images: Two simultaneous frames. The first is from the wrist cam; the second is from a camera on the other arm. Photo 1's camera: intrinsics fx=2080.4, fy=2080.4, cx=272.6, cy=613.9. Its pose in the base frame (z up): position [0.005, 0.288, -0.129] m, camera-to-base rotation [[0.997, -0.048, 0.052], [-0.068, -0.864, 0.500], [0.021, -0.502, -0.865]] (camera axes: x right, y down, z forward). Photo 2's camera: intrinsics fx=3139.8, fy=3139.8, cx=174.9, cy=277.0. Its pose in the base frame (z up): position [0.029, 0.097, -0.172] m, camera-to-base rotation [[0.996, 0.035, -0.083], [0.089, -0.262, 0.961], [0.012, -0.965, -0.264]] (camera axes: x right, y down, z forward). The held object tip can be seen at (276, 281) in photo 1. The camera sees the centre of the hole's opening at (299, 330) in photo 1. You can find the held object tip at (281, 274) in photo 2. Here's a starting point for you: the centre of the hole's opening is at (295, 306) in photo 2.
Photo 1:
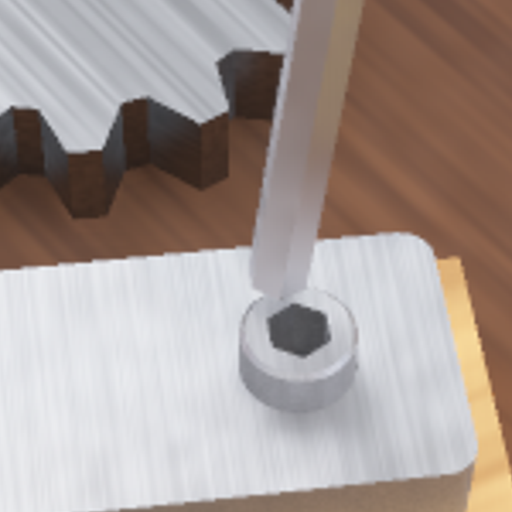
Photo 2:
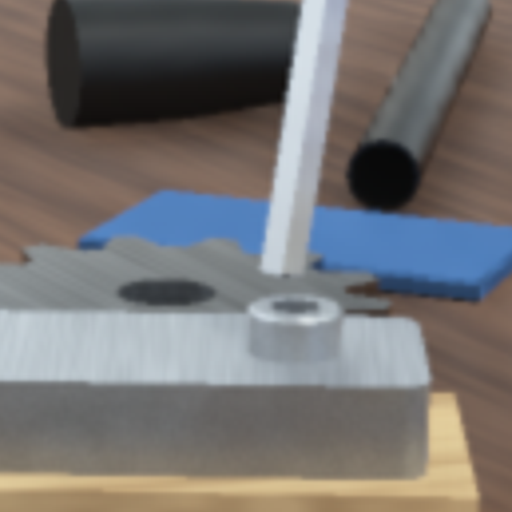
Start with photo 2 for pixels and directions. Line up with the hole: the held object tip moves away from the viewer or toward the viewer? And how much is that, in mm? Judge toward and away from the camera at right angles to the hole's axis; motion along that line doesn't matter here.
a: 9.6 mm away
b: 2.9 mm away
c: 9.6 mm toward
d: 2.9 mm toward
d

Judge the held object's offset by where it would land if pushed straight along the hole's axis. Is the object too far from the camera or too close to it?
Too far from the camera, by 2.9 mm.

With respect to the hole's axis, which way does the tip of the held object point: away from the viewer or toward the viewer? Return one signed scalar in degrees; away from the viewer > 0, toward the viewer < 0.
-8

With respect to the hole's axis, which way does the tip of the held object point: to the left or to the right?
Left

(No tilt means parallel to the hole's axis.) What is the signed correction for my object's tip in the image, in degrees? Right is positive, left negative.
8°
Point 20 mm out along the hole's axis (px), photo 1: (308, 144)
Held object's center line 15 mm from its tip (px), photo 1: (306, 119)
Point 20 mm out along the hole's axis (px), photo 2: (300, 100)
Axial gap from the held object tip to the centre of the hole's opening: 2.4 mm
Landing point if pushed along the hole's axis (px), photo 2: (281, 297)
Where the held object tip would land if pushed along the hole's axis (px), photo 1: (275, 301)
